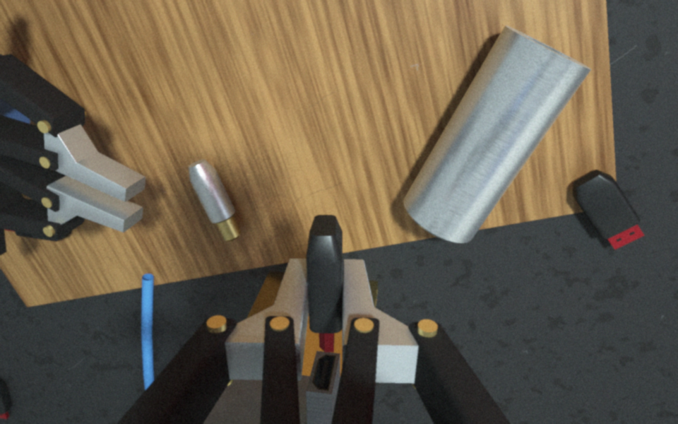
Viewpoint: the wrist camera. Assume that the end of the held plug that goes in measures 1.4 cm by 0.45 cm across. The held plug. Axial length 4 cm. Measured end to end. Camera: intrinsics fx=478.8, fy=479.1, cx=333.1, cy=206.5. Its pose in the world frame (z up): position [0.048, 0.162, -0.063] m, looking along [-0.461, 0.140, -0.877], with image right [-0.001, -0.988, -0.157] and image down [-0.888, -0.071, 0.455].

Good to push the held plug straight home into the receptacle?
No. Twist the held plug 8° clockwise, as seen from its tail end. Move the held plug 1.2 mm left and 1.6 mm away from the camera. Then guide it straight in.
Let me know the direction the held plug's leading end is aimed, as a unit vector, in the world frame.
[-1.00, -0.01, 0.00]
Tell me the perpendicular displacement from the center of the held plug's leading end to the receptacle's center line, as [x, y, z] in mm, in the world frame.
[0.0, 1.5, -1.4]
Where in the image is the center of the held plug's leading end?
(327, 336)
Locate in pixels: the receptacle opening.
(323, 371)
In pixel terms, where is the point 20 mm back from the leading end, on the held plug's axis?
(326, 284)
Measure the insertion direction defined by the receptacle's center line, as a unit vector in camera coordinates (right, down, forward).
[0.00, 0.89, 0.46]
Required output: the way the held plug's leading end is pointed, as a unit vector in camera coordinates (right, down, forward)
[0.01, 0.89, 0.46]
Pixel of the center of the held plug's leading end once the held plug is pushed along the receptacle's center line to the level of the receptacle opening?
(327, 375)
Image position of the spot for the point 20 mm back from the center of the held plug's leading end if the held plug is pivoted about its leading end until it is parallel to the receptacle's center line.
(326, 284)
